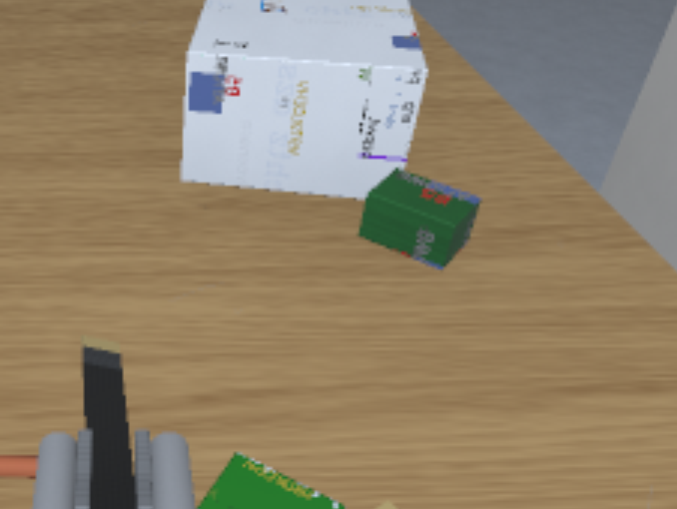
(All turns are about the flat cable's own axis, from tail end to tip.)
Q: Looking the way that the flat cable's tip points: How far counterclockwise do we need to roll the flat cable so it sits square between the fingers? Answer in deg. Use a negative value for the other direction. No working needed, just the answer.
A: 16

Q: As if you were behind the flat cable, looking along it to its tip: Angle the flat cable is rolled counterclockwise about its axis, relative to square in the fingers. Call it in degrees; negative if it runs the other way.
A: -16

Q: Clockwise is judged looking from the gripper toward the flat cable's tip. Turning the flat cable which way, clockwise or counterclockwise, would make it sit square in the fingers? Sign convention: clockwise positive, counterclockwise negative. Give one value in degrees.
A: -16

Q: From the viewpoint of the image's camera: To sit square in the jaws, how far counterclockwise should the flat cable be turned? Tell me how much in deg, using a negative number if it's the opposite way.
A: 16
